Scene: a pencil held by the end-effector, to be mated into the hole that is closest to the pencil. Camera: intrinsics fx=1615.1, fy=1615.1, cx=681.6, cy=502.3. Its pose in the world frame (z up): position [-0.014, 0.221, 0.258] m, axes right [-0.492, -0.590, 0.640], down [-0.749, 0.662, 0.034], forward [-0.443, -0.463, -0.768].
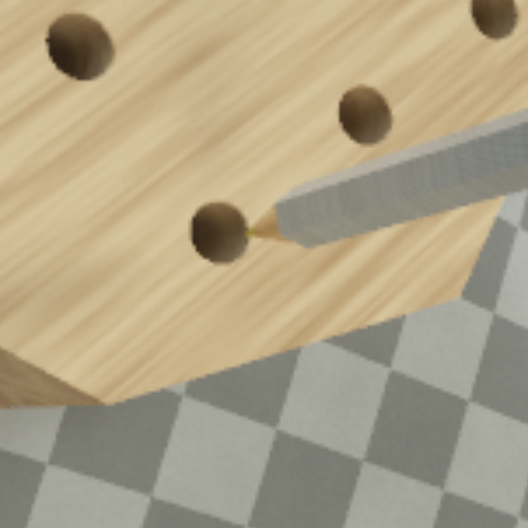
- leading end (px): (248, 233)
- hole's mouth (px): (220, 233)
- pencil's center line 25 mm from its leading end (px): (356, 200)
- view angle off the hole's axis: 25 deg
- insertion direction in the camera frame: [-0.64, -0.03, 0.77]
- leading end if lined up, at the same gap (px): (250, 226)
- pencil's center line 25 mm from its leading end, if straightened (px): (346, 211)
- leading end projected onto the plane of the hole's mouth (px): (218, 239)
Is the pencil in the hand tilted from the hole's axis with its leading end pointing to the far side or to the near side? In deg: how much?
4 deg to the near side
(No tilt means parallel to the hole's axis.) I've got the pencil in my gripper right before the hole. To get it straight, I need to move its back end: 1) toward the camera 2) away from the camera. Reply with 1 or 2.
1
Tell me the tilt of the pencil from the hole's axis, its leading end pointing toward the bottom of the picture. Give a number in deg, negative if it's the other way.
2
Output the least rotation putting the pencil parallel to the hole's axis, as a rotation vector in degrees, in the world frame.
[-4, -1, 0]
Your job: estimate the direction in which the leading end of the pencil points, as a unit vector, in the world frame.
[-0.01, 0.07, -1.00]
